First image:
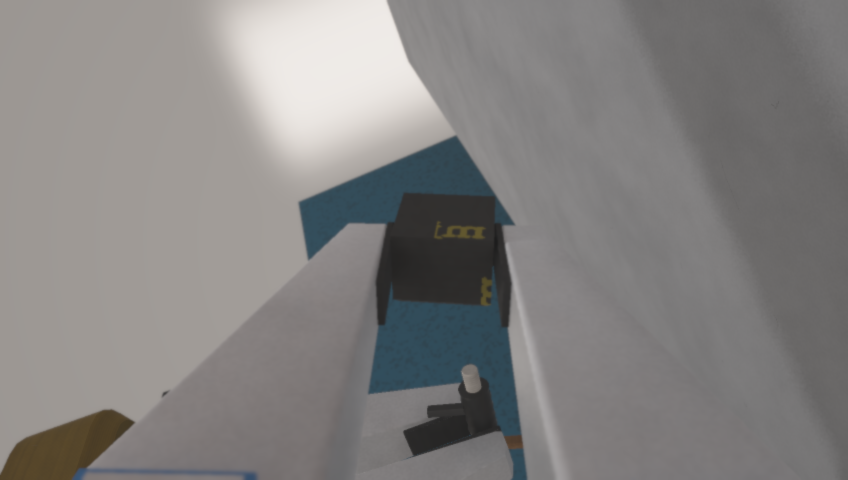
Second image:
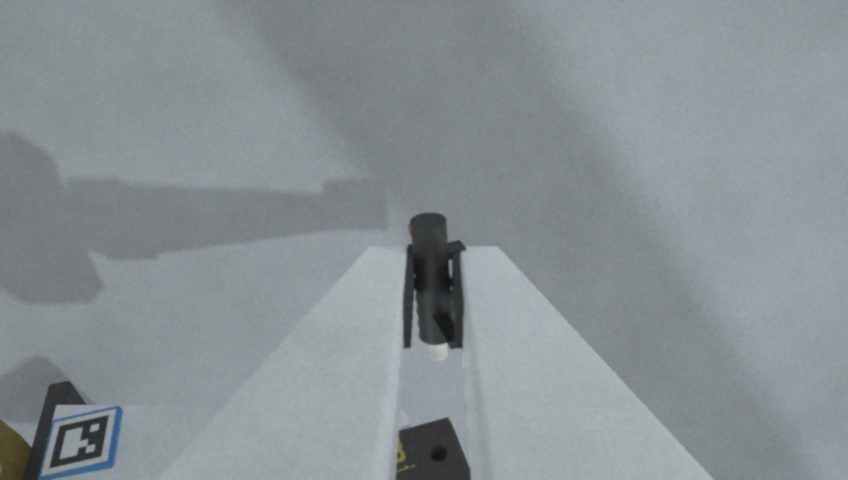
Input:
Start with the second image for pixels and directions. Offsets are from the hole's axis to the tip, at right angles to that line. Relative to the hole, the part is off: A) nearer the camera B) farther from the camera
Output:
B

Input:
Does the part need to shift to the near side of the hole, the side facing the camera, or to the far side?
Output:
near

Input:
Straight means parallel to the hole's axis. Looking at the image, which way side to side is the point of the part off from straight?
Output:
Right

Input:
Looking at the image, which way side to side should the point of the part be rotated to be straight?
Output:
Left

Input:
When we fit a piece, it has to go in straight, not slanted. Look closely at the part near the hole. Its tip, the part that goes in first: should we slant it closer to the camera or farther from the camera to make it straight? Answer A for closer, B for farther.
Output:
B

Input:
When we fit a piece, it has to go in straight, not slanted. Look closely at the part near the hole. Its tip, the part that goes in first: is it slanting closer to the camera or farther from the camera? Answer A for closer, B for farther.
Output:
A
